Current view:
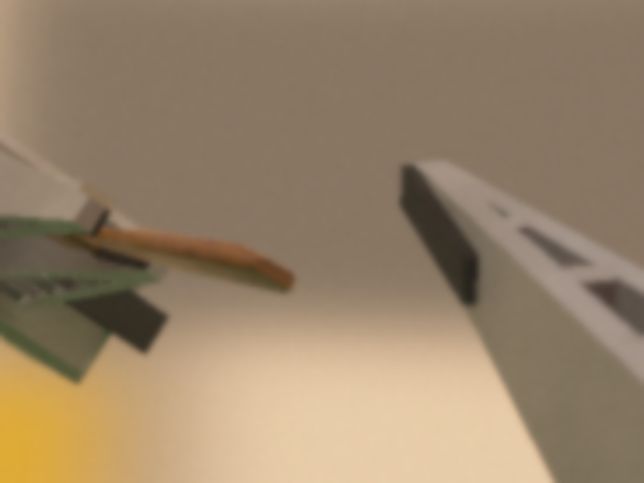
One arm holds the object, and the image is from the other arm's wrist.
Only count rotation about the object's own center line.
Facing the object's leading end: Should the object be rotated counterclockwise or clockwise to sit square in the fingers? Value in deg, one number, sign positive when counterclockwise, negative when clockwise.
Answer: -7
